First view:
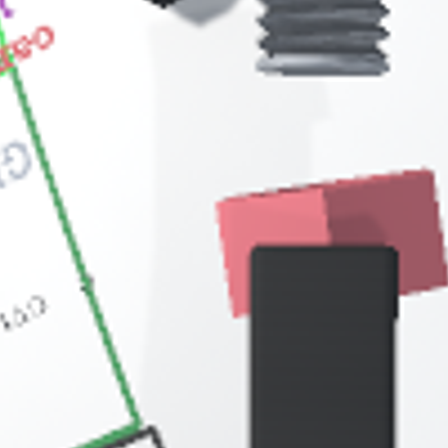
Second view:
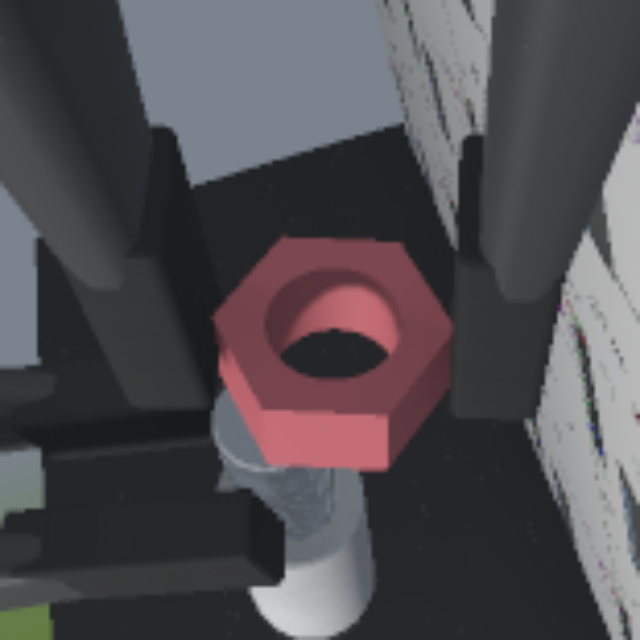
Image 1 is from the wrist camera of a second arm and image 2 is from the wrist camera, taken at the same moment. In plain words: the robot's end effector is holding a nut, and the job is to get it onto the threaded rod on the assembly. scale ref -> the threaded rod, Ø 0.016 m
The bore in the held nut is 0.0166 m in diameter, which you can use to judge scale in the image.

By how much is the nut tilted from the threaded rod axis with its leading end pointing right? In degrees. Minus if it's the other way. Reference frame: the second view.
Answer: -4

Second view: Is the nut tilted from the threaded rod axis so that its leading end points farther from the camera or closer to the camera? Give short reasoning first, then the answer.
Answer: If it were straight, the nut would be seen about 23° from end-on
It's seen about 32° from end-on
Its rear end leans 32 - 23 = 9° farther from the camera, so its leading end points closer to the camera
=> Closer
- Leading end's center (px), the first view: (325, 184)
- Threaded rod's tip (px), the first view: (322, 72)
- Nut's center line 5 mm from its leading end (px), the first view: (332, 225)
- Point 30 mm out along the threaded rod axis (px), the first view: (318, 334)
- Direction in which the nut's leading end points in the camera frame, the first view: [-0.15, -0.99, 0.04]
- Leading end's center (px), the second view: (334, 381)
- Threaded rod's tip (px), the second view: (266, 417)
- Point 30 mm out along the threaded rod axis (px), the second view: (241, 325)
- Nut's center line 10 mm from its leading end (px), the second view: (333, 338)
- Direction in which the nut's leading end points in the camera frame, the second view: [-0.08, 0.44, 0.89]
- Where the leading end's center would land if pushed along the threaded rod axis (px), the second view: (340, 418)
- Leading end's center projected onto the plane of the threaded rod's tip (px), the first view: (327, 78)
